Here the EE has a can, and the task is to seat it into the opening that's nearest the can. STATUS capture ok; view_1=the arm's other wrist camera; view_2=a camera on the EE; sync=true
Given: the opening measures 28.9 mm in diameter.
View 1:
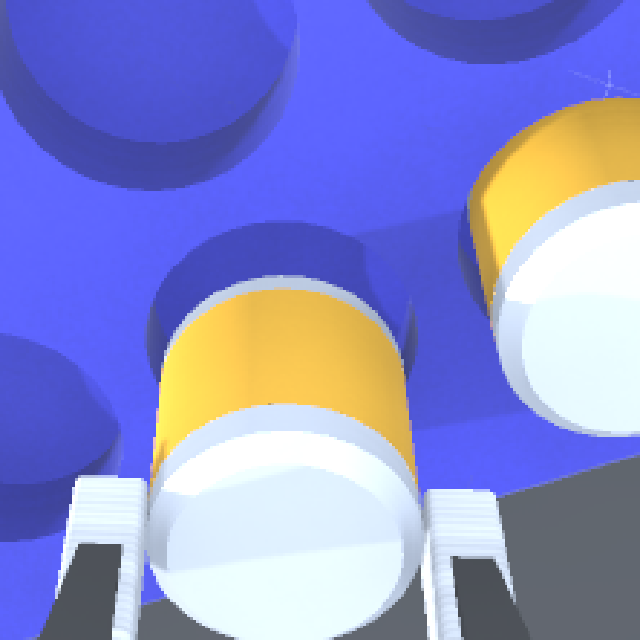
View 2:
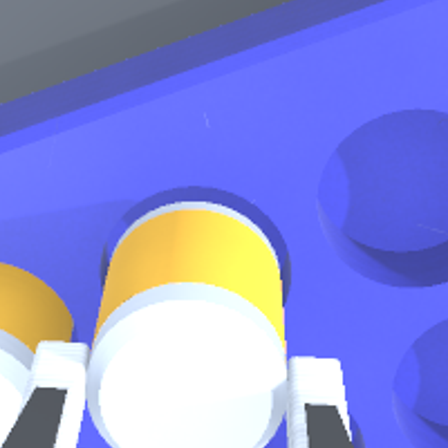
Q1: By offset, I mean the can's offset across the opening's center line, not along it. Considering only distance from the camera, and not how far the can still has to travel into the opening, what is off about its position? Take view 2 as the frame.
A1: It is too close to the camera
